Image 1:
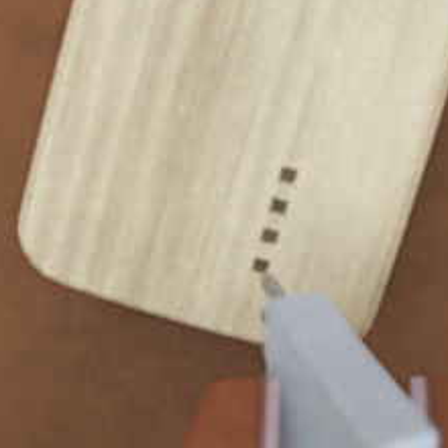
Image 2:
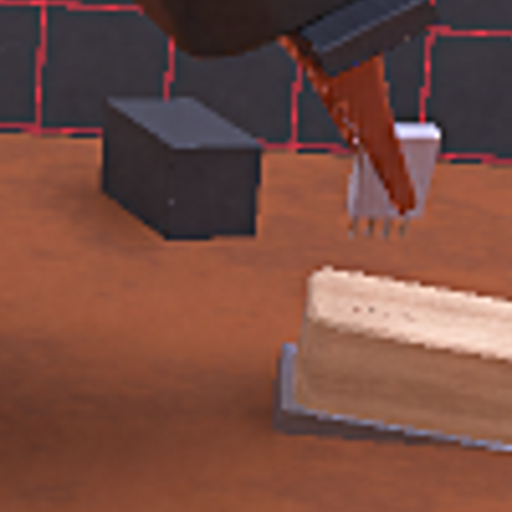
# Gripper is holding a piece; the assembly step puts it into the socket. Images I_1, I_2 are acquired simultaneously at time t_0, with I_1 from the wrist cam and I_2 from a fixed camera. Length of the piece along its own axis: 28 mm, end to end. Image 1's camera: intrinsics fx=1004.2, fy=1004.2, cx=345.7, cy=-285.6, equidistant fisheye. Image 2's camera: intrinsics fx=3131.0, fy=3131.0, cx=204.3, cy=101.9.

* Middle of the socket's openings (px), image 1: [274, 222]
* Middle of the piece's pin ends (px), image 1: [267, 330]
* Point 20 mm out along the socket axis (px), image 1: [261, 305]
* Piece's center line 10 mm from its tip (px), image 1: [306, 391]
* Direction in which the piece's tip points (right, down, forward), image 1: [-0.37, 0.04, 0.93]
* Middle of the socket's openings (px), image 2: [381, 312]
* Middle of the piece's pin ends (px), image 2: [376, 237]
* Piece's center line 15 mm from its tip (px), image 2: [390, 179]
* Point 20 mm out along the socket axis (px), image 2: [399, 220]
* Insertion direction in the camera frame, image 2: [-0.17, 0.95, 0.24]
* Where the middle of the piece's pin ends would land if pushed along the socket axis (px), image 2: [361, 311]
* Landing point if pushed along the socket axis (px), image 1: [276, 261]
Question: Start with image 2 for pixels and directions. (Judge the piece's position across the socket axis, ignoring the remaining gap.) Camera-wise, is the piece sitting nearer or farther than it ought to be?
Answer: nearer
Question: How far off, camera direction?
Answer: 1.7 mm too close to the camera.
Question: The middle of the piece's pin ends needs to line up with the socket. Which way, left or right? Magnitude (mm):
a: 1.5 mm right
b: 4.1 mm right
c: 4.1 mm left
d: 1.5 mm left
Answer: b
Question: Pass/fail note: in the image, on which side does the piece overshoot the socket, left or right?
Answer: Left
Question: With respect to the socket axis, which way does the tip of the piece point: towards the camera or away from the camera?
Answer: Away
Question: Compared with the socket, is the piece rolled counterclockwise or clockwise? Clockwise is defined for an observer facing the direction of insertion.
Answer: Counterclockwise
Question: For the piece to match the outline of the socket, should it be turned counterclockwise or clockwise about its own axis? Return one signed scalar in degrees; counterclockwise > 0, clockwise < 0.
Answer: -16
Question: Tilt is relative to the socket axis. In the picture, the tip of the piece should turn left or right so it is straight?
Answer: right
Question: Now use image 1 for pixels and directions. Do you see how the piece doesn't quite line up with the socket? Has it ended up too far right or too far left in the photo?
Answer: It's ended up too far right.
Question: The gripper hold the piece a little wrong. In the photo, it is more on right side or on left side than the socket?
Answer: Right side
